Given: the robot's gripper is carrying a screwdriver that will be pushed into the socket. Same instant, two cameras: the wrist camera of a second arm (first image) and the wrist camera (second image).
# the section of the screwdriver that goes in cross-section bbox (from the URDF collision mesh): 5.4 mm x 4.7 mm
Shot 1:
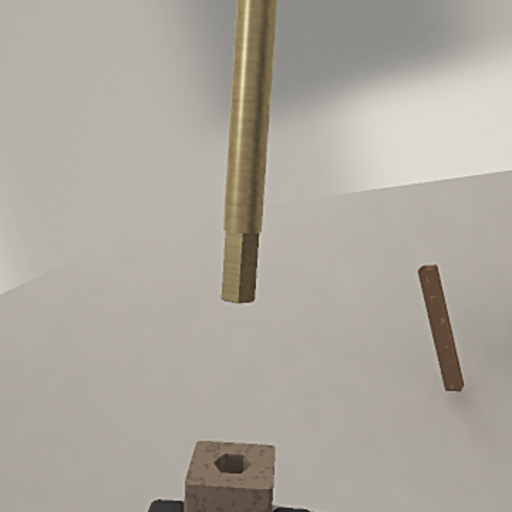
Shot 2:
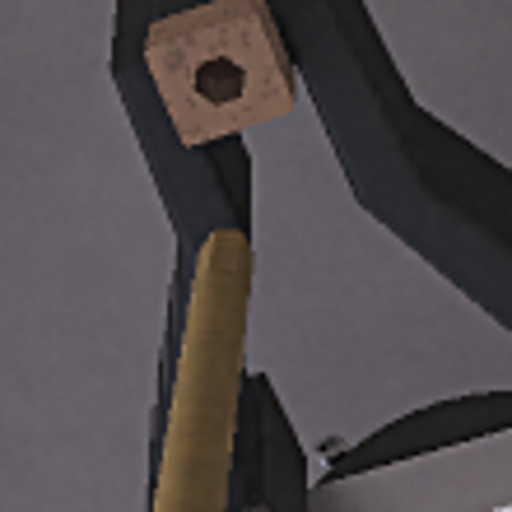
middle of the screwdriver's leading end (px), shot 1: (237, 299)
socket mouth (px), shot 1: (232, 463)
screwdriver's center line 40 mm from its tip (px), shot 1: (256, 11)
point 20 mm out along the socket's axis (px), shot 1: (237, 345)
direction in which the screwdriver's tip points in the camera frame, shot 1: [-0.07, 0.99, 0.12]
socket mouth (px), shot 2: (219, 80)
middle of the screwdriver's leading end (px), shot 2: (227, 251)
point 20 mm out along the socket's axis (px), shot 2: (209, 160)
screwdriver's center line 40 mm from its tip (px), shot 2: (197, 454)
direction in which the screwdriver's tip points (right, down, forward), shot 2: [0.06, -0.32, 0.95]
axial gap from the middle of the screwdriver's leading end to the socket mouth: 29 mm
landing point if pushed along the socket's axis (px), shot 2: (240, 124)
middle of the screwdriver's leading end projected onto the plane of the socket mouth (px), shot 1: (230, 485)
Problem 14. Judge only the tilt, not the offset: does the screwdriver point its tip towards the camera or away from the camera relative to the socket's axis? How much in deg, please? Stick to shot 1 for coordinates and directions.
towards, 4°
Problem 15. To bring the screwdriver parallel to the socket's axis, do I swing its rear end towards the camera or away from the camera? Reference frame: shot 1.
towards
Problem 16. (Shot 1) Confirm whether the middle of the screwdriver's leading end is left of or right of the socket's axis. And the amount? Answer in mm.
0 mm
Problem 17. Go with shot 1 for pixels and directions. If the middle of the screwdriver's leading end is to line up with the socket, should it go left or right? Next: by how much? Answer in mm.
0 mm
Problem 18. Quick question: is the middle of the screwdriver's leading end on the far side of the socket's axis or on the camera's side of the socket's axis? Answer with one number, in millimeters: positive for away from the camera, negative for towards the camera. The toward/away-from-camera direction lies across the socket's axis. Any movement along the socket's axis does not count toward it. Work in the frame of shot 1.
-6
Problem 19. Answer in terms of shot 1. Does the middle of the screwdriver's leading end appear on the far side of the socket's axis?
no
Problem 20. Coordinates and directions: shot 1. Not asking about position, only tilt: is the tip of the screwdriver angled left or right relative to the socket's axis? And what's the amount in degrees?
left, 1°
